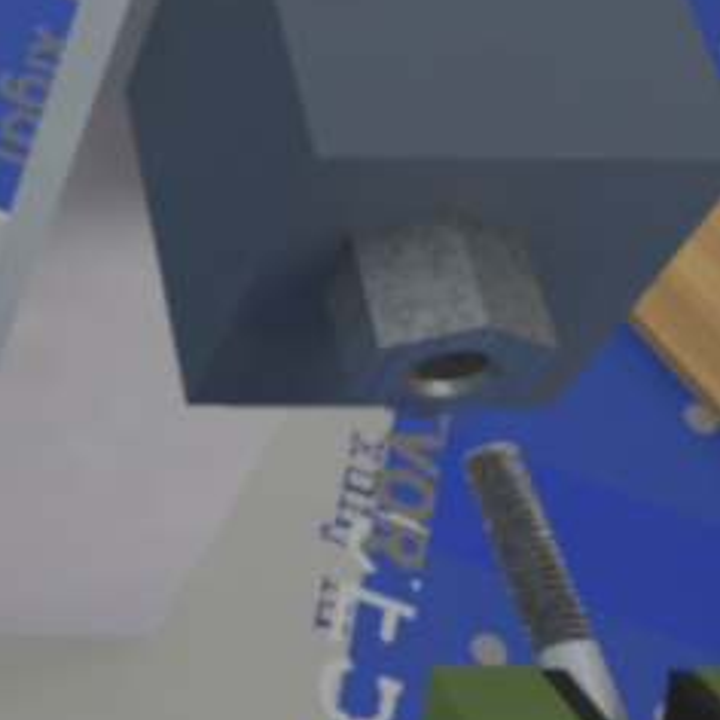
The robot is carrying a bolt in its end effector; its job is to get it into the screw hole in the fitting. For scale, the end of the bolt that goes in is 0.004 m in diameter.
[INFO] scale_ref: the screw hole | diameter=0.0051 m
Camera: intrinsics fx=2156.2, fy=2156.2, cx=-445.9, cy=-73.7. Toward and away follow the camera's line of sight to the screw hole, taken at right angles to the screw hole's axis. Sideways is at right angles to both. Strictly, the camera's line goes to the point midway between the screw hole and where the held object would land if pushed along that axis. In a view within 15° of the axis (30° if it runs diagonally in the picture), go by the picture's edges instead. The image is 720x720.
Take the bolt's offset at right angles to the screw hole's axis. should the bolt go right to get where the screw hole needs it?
no
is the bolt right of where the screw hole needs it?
yes
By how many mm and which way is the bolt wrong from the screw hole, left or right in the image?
1 mm right
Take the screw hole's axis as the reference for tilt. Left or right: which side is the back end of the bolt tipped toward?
Right
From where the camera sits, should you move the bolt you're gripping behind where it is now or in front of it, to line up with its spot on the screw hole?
In front
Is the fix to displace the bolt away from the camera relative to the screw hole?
No
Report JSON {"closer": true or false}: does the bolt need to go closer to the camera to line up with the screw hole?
{"closer": true}
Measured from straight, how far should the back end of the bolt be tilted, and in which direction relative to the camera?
3°, toward the camera
